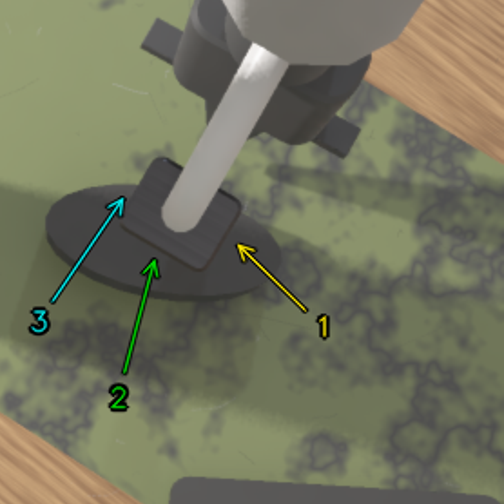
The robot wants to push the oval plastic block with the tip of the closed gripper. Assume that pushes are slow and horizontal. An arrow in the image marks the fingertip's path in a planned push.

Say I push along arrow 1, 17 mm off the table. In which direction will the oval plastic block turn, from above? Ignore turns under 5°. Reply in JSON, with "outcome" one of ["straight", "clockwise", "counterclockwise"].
{"outcome": "counterclockwise"}
